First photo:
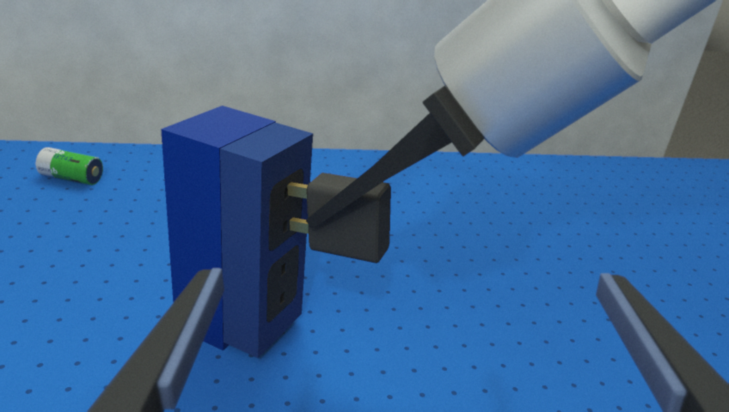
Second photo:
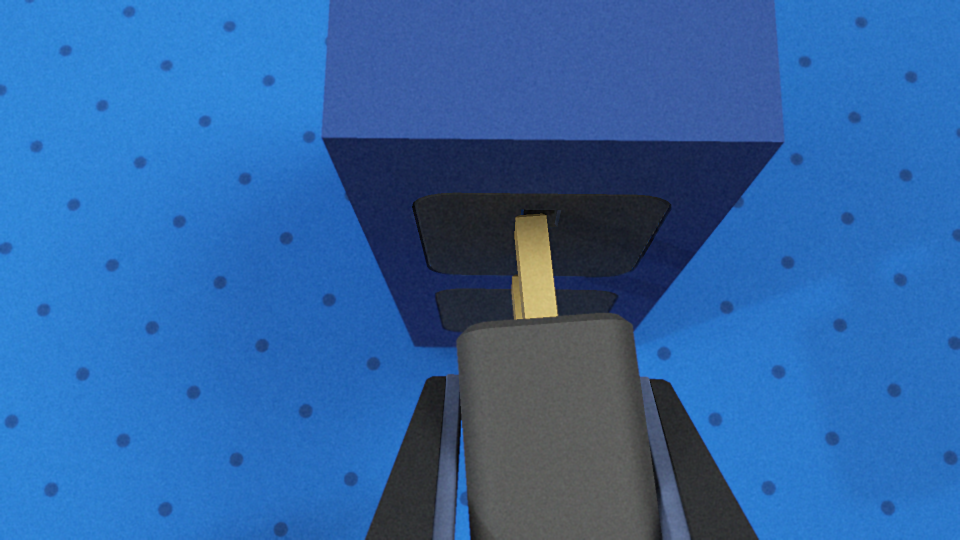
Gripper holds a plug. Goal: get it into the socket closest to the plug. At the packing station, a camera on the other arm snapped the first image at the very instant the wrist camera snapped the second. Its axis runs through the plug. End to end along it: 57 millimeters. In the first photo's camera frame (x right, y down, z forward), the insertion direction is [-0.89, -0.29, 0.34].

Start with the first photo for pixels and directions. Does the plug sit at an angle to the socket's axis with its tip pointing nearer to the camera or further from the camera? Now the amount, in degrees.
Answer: 1° nearer

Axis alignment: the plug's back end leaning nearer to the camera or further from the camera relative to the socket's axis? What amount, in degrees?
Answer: 1° further

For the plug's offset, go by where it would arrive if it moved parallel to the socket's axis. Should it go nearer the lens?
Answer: No

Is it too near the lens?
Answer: Yes

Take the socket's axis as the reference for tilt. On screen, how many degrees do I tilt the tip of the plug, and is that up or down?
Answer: 8°, up

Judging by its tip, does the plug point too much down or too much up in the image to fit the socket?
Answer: down

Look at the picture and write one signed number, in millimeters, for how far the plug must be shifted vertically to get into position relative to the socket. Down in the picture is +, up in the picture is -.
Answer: +2.4 mm
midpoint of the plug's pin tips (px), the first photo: [289, 206]
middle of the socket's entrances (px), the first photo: [286, 209]
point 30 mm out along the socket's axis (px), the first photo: [332, 225]
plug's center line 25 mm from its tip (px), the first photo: [330, 213]
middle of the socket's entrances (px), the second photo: [535, 241]
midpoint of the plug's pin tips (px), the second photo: [526, 253]
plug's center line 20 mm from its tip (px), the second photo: [540, 389]
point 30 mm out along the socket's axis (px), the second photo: [536, 446]
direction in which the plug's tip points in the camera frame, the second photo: [-0.08, -0.93, 0.35]
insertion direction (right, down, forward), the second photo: [0.01, -0.97, 0.25]
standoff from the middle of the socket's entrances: 3.0 mm
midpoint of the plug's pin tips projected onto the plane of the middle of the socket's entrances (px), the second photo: [526, 233]
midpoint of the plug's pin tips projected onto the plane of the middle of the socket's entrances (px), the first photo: [285, 204]

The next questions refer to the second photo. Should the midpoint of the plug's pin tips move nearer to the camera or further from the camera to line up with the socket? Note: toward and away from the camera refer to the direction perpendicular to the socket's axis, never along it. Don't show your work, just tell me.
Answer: further

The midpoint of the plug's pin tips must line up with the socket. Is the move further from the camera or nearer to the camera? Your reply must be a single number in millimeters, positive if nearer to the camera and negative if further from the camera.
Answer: -4.0
